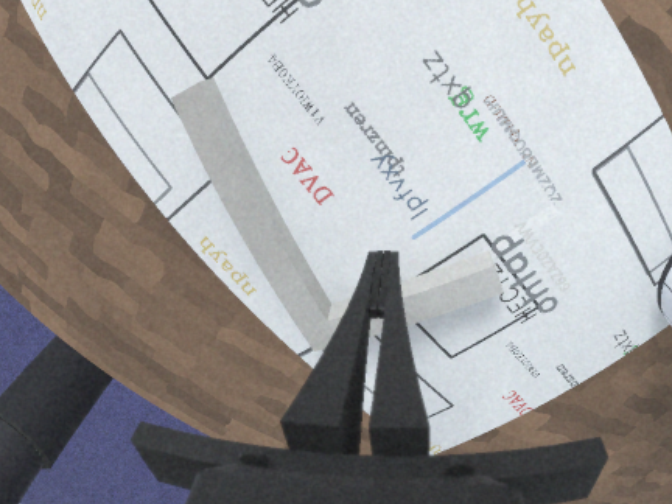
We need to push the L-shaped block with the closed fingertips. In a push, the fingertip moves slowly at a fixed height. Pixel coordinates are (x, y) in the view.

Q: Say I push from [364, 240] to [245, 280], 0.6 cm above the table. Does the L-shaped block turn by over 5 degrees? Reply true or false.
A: false
